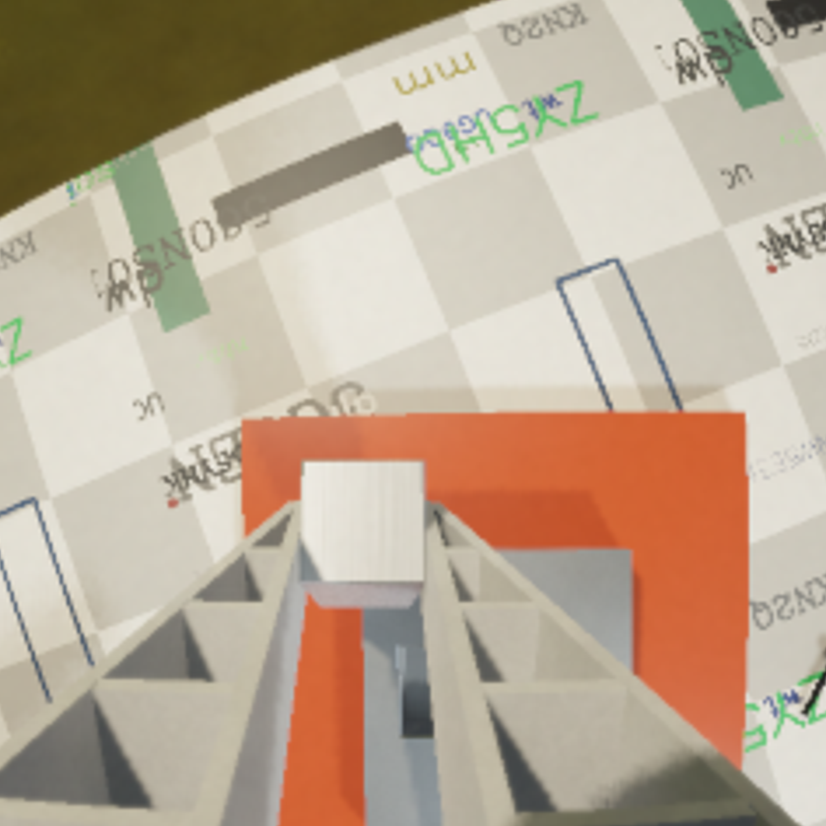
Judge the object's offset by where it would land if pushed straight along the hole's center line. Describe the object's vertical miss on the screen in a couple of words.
Too far up

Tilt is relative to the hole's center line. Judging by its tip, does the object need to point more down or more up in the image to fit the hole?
up

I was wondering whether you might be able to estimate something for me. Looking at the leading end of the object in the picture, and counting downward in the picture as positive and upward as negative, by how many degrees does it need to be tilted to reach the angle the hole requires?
-9°

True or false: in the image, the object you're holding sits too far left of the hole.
True

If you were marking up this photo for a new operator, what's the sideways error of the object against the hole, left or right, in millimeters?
Left, 17.2 mm

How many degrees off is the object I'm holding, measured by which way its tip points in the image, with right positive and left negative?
-7°

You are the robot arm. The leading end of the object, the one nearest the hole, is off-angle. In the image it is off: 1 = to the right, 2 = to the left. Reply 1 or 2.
2

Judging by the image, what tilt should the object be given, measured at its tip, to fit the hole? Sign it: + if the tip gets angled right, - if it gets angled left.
7°
